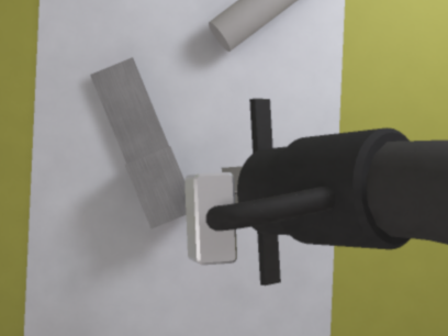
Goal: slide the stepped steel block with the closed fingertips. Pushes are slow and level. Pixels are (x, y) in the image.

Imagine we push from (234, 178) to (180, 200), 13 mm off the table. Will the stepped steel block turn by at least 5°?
Yes.
